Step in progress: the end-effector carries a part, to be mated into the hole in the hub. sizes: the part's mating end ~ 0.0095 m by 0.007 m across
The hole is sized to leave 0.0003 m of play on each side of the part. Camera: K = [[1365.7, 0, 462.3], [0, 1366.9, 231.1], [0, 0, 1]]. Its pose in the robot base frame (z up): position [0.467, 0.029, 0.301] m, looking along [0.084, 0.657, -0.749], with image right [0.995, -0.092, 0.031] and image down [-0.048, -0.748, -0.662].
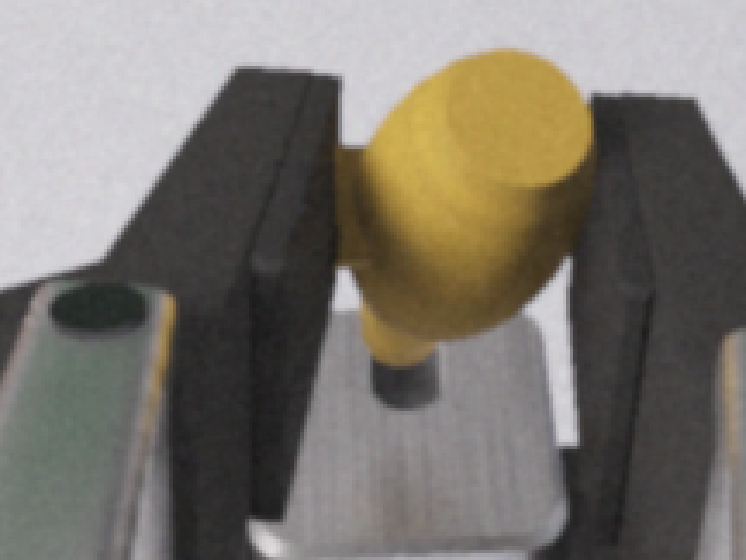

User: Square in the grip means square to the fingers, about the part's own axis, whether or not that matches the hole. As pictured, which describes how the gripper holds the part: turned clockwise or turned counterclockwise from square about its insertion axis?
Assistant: It's held turned counterclockwise from square.

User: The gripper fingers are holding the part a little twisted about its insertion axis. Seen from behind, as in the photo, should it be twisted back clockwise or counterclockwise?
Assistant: Clockwise

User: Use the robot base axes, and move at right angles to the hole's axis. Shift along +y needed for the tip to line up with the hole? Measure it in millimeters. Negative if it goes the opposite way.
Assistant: 5.4

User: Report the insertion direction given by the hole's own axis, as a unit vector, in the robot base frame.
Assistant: [0.00, 0.00, -1.00]

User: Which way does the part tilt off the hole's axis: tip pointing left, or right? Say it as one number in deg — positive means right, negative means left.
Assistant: -12

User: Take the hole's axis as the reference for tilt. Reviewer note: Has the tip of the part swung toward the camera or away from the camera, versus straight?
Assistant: The tip has swung 17° away from the camera.

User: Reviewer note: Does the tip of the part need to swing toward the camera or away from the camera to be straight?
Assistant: The tip needs to swing 17° toward the camera.

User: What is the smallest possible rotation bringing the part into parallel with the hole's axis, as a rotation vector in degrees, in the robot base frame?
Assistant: [-18, -11, 0]

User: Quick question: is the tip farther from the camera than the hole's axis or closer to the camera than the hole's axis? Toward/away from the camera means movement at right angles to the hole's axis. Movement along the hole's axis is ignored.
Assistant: closer

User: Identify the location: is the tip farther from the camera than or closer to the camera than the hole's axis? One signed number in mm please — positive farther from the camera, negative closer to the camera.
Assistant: -5.5
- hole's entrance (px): (406, 368)
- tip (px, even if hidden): (397, 318)
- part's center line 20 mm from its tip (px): (450, 230)
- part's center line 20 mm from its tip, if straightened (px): (395, 164)
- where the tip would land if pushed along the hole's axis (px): (398, 414)
